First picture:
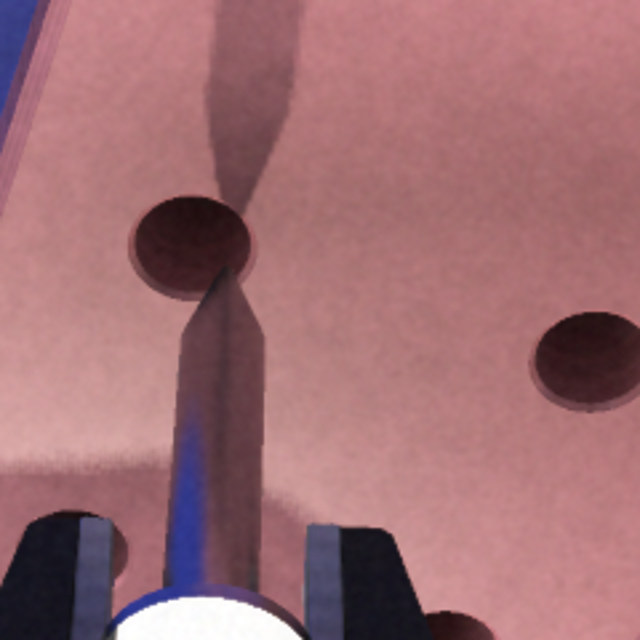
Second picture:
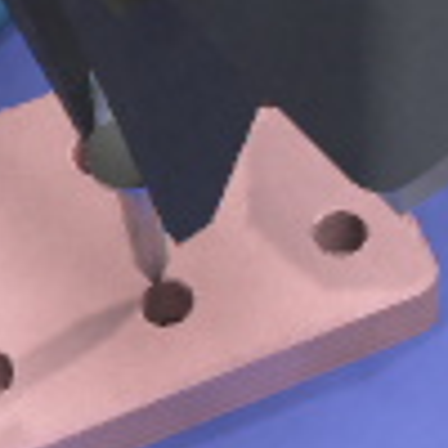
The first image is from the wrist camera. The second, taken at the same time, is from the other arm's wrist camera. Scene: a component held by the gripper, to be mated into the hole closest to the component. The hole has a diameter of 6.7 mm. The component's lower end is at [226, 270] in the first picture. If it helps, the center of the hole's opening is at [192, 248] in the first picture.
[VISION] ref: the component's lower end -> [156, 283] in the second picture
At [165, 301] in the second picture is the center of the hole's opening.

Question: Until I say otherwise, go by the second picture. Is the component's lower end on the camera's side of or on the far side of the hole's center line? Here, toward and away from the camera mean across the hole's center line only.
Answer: far side

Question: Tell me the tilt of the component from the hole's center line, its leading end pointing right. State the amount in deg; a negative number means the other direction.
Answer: 0.0
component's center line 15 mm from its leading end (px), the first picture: [218, 434]
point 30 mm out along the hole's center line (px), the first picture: [167, 603]
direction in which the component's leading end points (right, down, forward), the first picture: [0.06, -0.54, 0.84]
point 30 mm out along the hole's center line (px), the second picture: [140, 185]
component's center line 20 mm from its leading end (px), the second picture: [140, 207]
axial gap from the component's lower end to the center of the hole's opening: 1.6 mm
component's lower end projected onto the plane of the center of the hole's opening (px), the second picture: [158, 289]
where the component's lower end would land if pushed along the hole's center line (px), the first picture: [227, 255]

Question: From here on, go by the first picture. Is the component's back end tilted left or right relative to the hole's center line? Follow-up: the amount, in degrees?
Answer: 0.0 degrees
